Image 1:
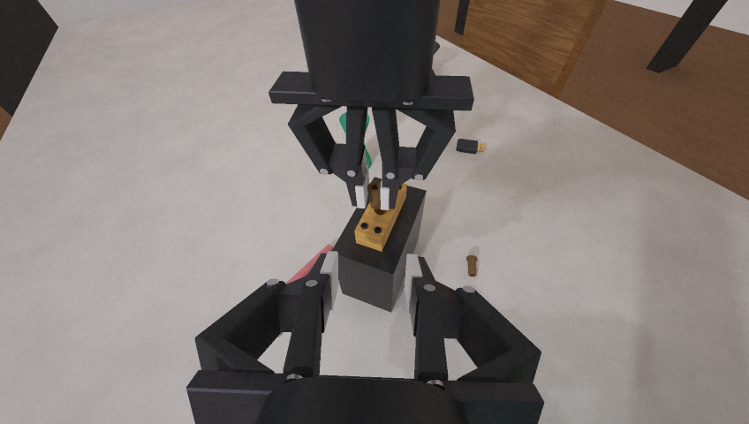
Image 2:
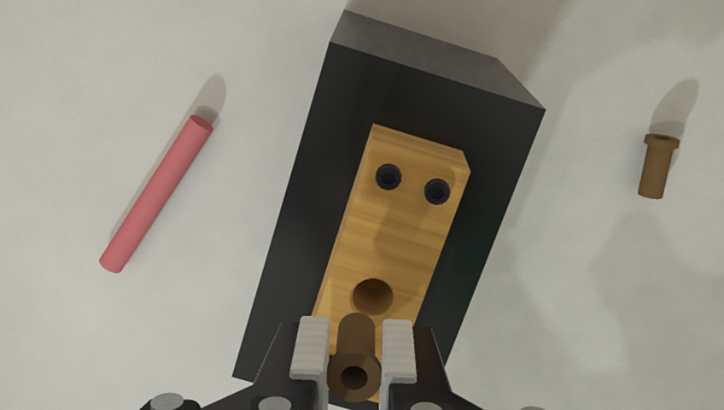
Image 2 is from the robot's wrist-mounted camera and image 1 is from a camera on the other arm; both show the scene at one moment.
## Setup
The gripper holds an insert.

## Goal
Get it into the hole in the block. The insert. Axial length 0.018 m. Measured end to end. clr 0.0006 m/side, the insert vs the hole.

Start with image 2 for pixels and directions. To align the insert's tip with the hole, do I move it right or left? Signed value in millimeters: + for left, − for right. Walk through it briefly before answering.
Tip at [356, 329], hole at [372, 298]
Gap along the axis ≈ 8.1 mm
Pushed straight in, it lands at [357, 310]
Its miss has a component of 14.6 px left
Scale that way ≈ 4.94 px/mm
Offset = 14.6 / 4.94 = 3.0 mm
Answer: -3.0

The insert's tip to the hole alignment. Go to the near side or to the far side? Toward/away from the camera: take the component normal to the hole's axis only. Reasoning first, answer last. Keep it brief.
Image 2: tip at [356, 329], hole at [372, 298]
Image 1: tip at [375, 205], hole at [380, 209]
Let g be the gap along the axis, d the offset away from image 2's camera, and s the offset to the right in image 2
s ≈ -3.0 mm
In image 2 it looks 6.0 mm out along the axis: 0.44 g + 0.9 d + 0.02 s = 6.0
In image 1 it looks 3.3 mm out along the axis: 0.64 g - 0.76 d - 0.09 s = 3.3
Solving: g = 8.1 mm, d = 2.8 mm
Answer: near side

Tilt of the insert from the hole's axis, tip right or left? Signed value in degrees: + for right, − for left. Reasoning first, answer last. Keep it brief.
Tip at [356, 329]
10 mm back along its center line: [355, 355]
If it were straight, that would be at [355, 355]
The difference has a component of 0.0 px right
At about 5.51 px/mm, that's 0.0 / 5.51 = 0.0 mm
Its rear end leans asin(0.0 / 10) = 0° that way
Answer: 0

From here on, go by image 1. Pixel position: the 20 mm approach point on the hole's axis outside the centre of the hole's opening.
[380, 190]

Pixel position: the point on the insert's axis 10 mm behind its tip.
[375, 195]

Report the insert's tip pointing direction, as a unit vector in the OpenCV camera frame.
[0.03, 0.63, 0.77]

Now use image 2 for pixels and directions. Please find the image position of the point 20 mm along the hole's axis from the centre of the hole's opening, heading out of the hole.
[371, 347]

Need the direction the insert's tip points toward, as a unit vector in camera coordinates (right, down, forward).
[0.02, -0.33, 0.94]

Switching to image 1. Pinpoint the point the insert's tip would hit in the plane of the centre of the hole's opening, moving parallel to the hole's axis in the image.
[375, 212]

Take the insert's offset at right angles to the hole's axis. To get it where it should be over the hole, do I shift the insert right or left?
right

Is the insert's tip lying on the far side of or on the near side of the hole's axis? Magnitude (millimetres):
near side, 2.4 mm

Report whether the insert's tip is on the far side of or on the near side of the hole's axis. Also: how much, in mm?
near side, 2.4 mm
